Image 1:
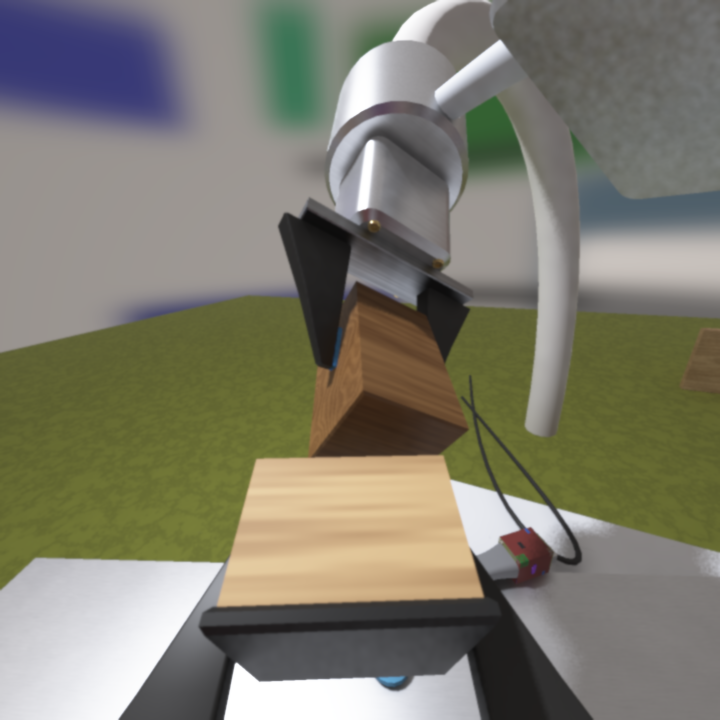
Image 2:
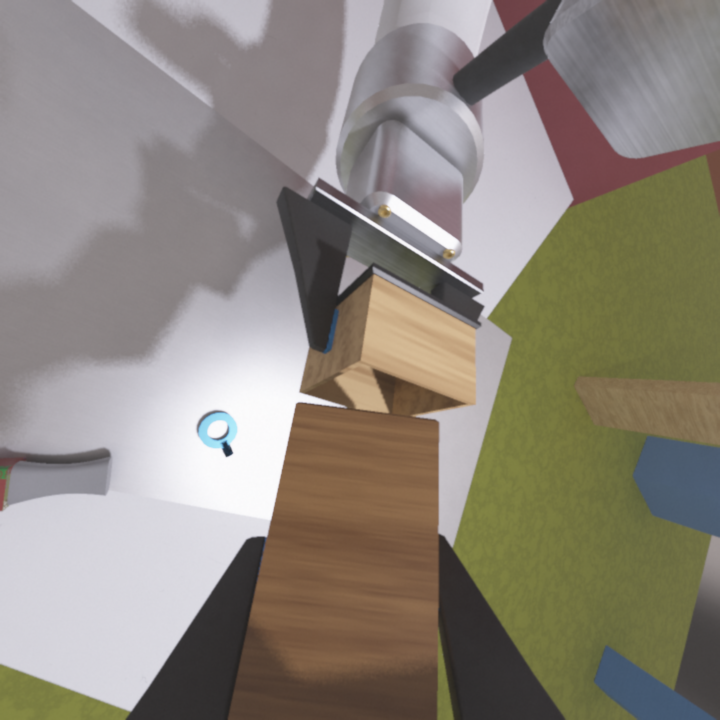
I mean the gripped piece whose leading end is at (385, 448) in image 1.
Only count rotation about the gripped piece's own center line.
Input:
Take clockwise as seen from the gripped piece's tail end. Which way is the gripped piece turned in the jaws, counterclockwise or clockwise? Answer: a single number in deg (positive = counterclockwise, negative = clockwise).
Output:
-2

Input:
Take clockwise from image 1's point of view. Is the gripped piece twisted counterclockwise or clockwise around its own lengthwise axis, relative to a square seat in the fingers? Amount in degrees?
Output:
counterclockwise, 2 degrees
